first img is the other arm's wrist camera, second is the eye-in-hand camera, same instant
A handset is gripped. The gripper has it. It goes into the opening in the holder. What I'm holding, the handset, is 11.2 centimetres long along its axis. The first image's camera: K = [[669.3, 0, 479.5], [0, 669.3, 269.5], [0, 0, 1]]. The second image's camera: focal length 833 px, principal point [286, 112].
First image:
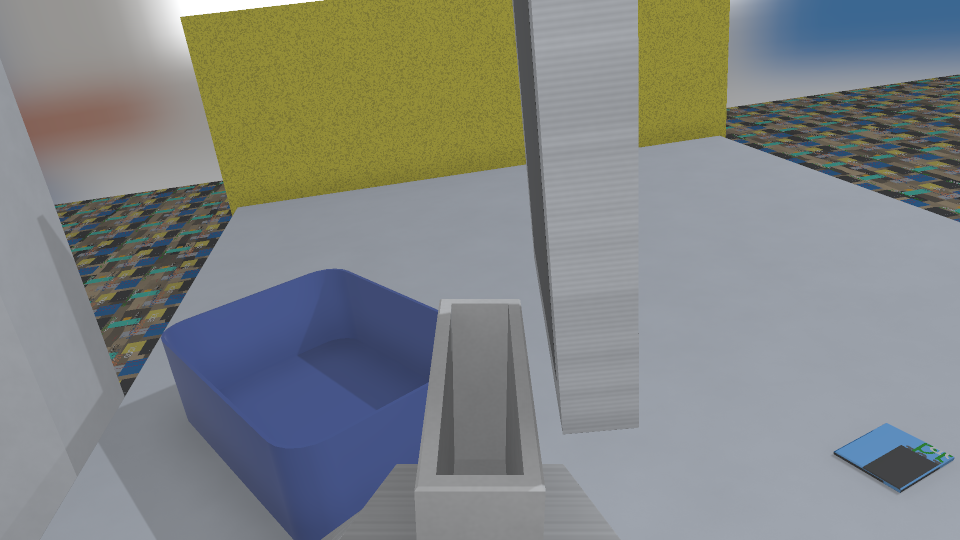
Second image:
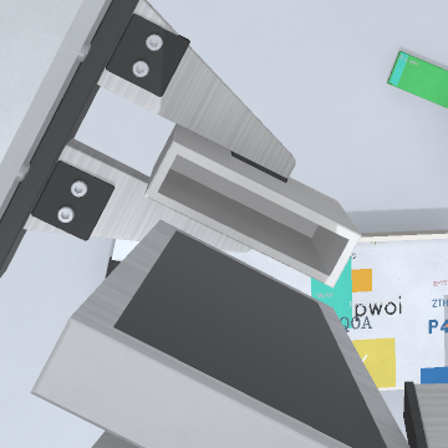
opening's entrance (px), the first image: [480, 370]
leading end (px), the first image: [576, 328]
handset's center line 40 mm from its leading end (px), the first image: [561, 70]
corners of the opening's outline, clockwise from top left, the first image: [451, 303], [508, 303], [523, 475], [436, 475]
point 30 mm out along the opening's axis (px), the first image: [480, 184]
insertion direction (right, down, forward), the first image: [0.00, 0.92, 0.38]
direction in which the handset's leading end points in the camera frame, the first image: [0.11, 0.87, 0.47]
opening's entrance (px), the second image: [254, 216]
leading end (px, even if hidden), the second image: [238, 280]
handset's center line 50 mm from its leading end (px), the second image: [238, 326]
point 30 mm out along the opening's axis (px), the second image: [263, 250]
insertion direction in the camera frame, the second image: [-0.10, -0.12, 0.99]
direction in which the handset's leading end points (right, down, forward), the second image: [-0.06, 0.03, 1.00]
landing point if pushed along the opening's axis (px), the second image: [237, 273]
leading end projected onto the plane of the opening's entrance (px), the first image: [574, 361]

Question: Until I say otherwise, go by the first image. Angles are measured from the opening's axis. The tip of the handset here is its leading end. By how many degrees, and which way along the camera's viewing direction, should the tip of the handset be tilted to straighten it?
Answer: 7° toward the camera

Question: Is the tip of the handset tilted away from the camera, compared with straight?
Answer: Yes

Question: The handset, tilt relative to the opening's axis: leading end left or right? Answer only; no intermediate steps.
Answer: right

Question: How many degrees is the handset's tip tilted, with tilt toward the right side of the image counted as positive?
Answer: 6°

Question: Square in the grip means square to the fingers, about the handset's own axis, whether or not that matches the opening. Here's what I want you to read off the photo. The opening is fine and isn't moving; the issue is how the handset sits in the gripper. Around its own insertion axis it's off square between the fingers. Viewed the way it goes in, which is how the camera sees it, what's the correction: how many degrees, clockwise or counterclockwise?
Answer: 28 degrees counterclockwise

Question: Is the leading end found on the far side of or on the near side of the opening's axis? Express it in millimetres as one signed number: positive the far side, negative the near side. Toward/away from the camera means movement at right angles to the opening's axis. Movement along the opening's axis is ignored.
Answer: +4.1

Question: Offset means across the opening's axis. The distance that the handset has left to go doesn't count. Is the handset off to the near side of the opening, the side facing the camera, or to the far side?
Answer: far

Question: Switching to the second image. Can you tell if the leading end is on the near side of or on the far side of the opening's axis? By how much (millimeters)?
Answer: far side, 13.7 mm

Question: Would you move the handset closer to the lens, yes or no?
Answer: Yes
